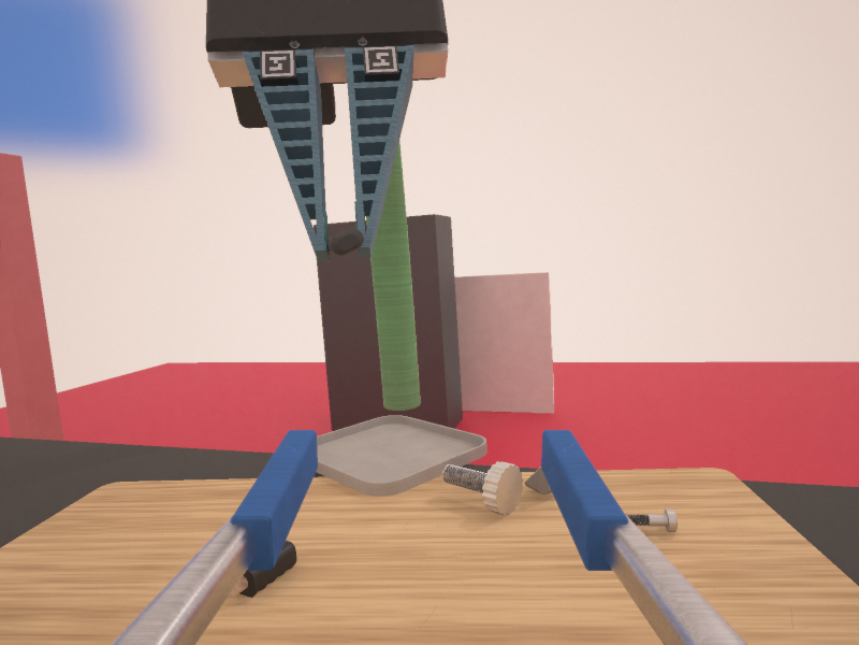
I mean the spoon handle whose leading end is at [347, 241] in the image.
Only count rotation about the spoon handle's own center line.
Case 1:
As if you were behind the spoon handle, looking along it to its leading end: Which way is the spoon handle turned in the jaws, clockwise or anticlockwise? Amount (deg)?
22° clockwise
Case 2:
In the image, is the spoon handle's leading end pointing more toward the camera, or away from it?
Toward
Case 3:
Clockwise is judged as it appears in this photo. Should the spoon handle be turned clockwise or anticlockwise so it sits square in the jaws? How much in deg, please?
22° clockwise
